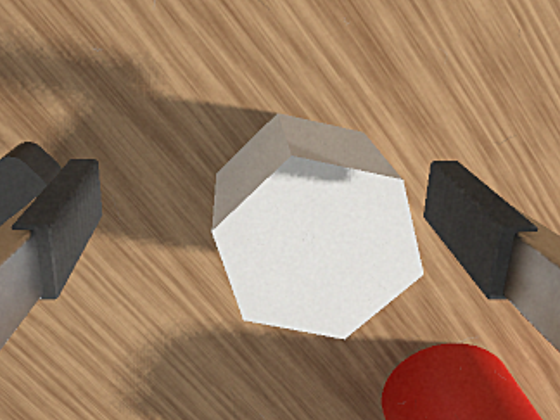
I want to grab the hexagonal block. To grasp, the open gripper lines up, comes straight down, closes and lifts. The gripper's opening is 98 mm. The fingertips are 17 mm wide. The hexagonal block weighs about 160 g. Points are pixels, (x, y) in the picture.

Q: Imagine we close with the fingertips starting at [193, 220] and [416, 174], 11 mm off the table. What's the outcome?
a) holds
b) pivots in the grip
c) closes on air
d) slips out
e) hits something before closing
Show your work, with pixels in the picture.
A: Way in: clear.
The fingers overlap it by 33 mm from their tips.
Width at the pads: 68 mm
Once gripped, the pads press on it head-on.
Weight: about 160 g
Center of mass: [308, 218], 3 mm horizontally from the middle of where it's gripped
The pads can hold that.
Answer: a
